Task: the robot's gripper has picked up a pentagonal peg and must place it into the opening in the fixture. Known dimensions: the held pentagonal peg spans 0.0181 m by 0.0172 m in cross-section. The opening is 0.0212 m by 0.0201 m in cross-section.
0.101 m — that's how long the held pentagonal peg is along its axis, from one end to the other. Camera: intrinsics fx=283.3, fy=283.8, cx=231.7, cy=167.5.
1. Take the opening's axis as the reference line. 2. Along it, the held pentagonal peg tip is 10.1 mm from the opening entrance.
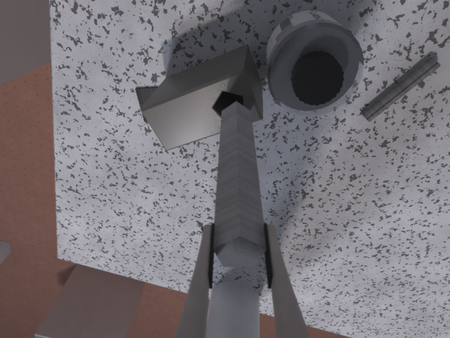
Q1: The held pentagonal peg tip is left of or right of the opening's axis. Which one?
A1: Right

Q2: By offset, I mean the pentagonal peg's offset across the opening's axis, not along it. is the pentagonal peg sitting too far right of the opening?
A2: yes

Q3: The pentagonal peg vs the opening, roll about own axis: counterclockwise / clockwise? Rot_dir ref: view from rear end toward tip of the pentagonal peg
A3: Clockwise

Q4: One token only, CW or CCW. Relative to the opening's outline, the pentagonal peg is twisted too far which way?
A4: CW

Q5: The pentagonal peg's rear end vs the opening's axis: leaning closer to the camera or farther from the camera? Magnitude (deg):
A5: Farther, 1°
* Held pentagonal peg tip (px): (236, 115)
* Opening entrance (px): (229, 107)
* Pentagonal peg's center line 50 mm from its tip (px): (237, 163)
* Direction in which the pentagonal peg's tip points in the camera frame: [0.00, -0.61, 0.79]
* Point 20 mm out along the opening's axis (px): (226, 120)
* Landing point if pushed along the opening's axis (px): (237, 108)
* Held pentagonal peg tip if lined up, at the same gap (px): (228, 113)
